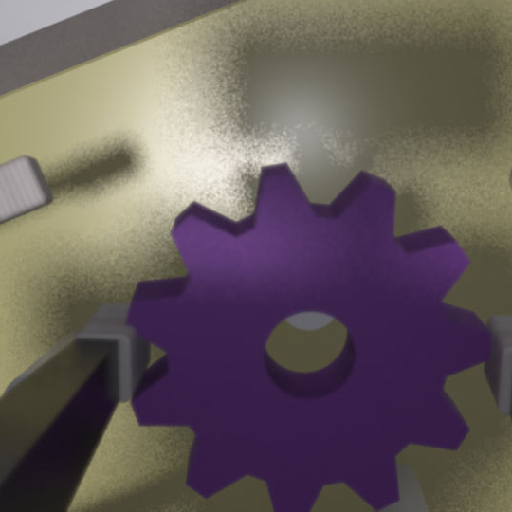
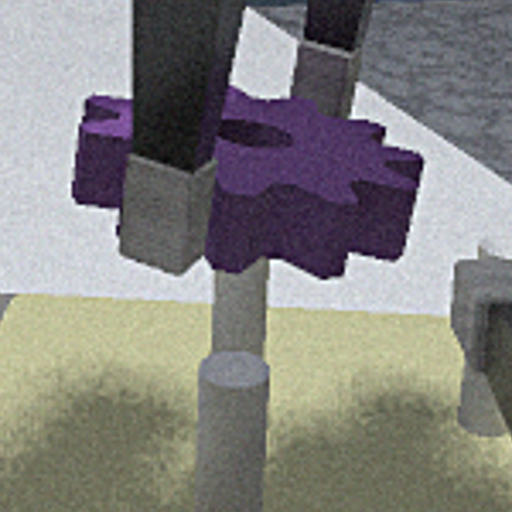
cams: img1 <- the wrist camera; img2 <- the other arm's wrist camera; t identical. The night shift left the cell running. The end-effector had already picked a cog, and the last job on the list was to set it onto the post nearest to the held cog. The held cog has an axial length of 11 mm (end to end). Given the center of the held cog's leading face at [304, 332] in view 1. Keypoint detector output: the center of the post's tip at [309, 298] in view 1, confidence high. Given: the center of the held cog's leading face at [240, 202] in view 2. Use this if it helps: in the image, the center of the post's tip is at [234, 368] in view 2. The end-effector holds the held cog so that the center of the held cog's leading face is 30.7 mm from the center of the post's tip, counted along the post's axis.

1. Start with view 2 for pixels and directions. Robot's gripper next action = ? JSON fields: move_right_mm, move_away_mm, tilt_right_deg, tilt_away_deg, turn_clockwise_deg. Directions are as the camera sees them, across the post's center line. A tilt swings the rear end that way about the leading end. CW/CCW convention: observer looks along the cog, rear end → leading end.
{"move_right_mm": 0.2, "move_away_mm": 1.0, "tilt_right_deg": -7, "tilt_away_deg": -1, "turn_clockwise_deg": 0}
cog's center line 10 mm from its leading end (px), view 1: [309, 352]
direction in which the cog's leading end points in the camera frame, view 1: [-0.07, -0.21, 0.98]
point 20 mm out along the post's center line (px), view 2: [239, 260]
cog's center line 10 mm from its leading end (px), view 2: [251, 142]
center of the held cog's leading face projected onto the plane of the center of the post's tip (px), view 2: [233, 371]
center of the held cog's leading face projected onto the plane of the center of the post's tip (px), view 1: [303, 299]
